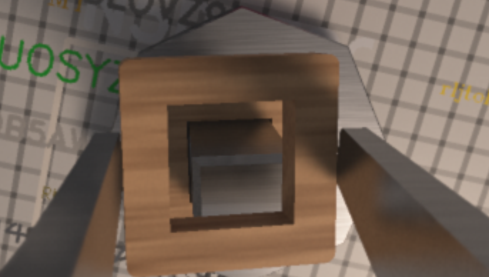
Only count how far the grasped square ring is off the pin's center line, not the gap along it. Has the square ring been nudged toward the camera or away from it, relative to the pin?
Toward it
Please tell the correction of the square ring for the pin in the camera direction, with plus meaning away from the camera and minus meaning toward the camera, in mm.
+18.1 mm
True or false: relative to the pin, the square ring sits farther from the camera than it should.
False
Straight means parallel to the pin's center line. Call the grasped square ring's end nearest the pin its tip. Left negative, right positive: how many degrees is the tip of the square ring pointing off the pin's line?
-8°
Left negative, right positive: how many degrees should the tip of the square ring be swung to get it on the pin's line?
8°
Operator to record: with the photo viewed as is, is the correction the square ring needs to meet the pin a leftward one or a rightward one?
Rightward
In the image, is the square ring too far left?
Yes
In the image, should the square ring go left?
No
